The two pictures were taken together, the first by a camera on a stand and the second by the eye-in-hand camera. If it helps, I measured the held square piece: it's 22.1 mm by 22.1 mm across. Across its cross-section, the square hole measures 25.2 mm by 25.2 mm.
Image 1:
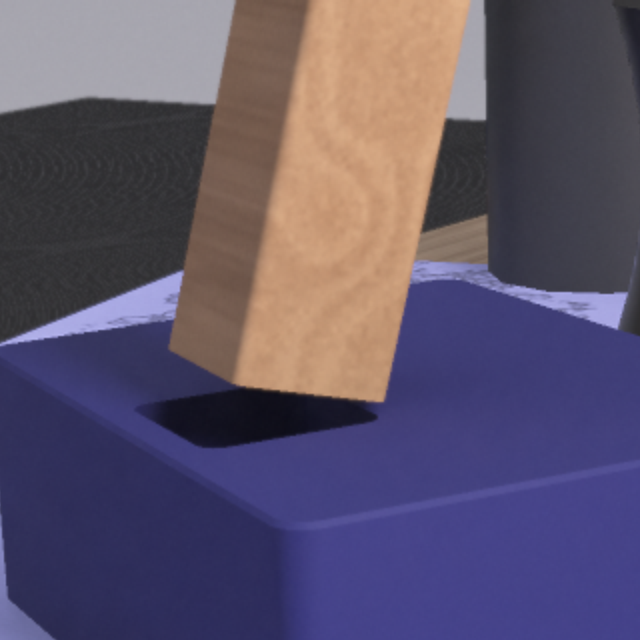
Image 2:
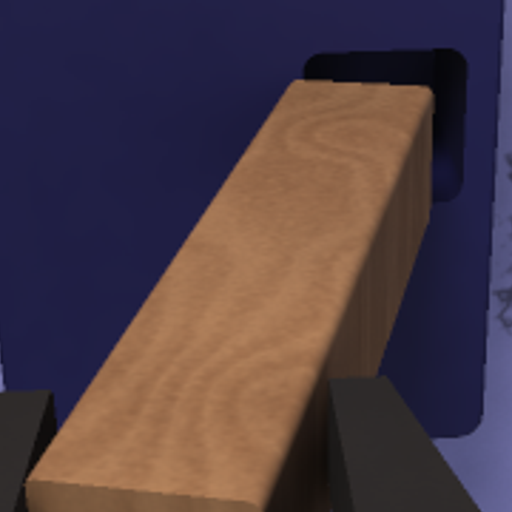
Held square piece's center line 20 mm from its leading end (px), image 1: (305, 222)
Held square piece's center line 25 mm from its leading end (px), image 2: (329, 215)
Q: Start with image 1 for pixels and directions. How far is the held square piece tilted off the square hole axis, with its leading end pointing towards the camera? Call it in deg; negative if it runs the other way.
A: 5
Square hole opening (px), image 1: (254, 413)
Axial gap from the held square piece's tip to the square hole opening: 4.0 mm
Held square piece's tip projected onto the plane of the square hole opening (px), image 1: (275, 404)
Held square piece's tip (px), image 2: (360, 152)
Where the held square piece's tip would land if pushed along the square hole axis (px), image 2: (357, 143)
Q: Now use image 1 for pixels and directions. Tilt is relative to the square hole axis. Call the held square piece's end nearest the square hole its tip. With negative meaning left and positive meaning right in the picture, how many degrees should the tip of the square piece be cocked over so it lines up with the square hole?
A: 14°
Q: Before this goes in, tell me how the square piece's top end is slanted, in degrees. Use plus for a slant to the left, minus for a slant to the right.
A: -14°
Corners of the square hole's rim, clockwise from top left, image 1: (126, 406), (297, 378), (387, 419), (205, 451)
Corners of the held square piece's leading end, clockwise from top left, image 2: (288, 79), (433, 86), (429, 224), (291, 215)
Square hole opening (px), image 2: (384, 129)
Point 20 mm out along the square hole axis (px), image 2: (398, 179)
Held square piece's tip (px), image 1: (274, 374)
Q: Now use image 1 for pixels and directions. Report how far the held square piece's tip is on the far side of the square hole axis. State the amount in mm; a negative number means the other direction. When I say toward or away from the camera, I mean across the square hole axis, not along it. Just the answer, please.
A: 3.6
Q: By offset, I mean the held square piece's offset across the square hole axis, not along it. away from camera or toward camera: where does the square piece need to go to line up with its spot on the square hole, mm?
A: toward camera, 3.6 mm
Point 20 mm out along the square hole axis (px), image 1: (247, 259)
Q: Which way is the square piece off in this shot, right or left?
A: It's off to the right.
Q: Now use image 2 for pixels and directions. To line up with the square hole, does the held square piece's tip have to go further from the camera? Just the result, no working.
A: No
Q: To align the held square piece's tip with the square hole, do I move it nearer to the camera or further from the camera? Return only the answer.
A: Nearer
